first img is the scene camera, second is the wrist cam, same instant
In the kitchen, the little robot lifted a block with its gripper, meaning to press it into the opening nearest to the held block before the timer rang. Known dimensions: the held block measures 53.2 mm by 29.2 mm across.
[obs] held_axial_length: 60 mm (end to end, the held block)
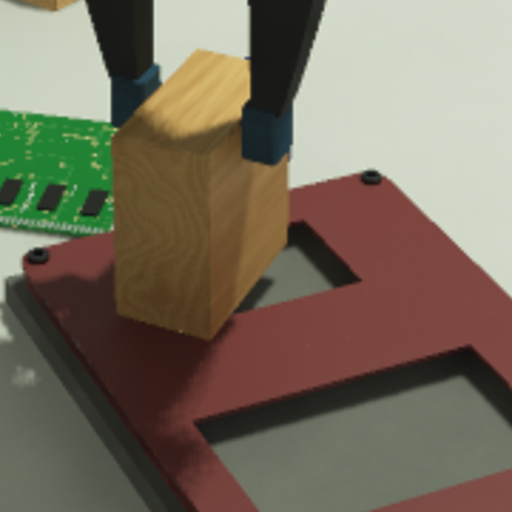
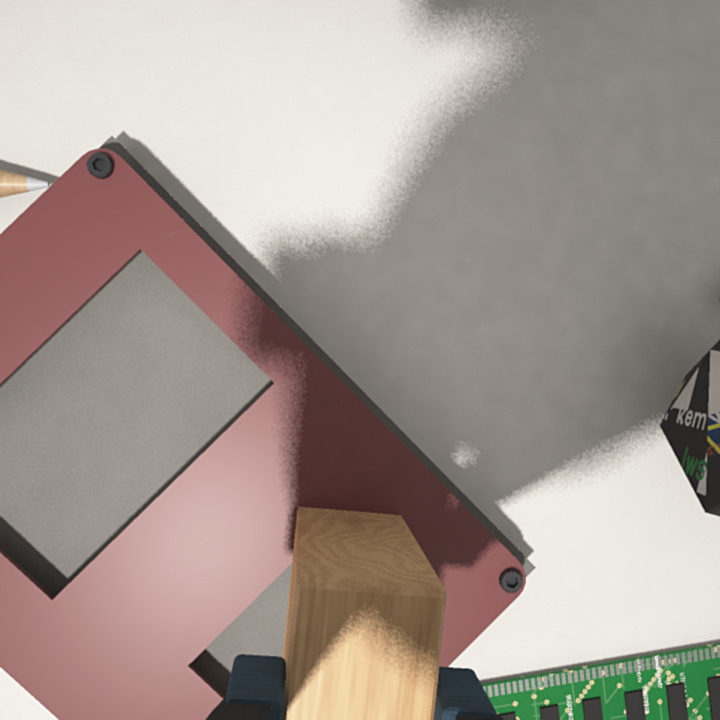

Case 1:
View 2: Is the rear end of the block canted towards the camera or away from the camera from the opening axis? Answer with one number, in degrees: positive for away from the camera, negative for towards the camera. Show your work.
If it were straight, the block would be seen about 23° from end-on
It's seen about 22° from end-on
Its rear end leans 23 - 22 = 1° towards the camera, so its leading end points away from the camera
Final answer: -1
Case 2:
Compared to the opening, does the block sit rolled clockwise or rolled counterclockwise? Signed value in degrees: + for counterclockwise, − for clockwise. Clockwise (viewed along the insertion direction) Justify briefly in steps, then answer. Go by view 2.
Across its leading end, its midline runs from (291, 600) to (387, 607)
Matched to the opening, that would run from (305, 570) to (373, 636)
So it's rolled about 40° counterclockwise
Final answer: 40
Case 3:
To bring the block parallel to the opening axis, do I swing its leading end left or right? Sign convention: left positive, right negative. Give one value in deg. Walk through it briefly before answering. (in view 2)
Leading end at (339, 603)
50 mm back along its center line: (354, 699)
If it were straight, that would be at (351, 706)
The difference has a component of 3.3 px right
At about 4.88 px/mm, that's 3.3 / 4.88 = 0.7 mm
Its rear end leans asin(0.7 / 50) = 1° that way, so its leading end points left
Final answer: -1
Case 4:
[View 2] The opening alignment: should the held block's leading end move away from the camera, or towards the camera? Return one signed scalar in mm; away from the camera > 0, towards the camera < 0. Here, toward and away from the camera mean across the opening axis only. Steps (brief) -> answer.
View 2: leading end at (339, 603), opening at (311, 633)
View 1: leading end at (204, 279), opening at (240, 272)
Let g be the gap along the axis, d the offset away from view 2's camera, and s the offset to the right in view 2
s ≈ 8.5 mm
In view 2 it looks -7.4 mm out along the axis: 0.43 g + 0.9 d - 0.04 s = -7.4
In view 1 it looks -2.3 mm out along the axis: 0.84 g + 0.53 d + 0.14 s = -2.3
Solving: g = 1.1 mm, d = -8.4 mm
Final answer: 8.4
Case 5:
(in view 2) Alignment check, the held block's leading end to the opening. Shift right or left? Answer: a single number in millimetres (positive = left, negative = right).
8.5
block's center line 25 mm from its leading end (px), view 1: (203, 206)
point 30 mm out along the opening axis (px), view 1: (242, 183)
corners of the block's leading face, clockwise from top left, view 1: (199, 223), (283, 245), (209, 340), (120, 315)
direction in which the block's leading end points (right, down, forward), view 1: [0.01, 0.88, 0.48]
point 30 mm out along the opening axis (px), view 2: (311, 692)
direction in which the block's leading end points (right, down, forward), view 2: [-0.09, -0.02, 1.00]
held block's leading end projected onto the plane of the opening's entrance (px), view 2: (339, 602)
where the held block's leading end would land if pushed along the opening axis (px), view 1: (204, 282)
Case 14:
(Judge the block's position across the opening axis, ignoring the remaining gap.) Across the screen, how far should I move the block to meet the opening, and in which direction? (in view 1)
10.4 mm to the right
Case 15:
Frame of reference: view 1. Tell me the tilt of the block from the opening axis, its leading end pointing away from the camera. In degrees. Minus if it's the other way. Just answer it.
1
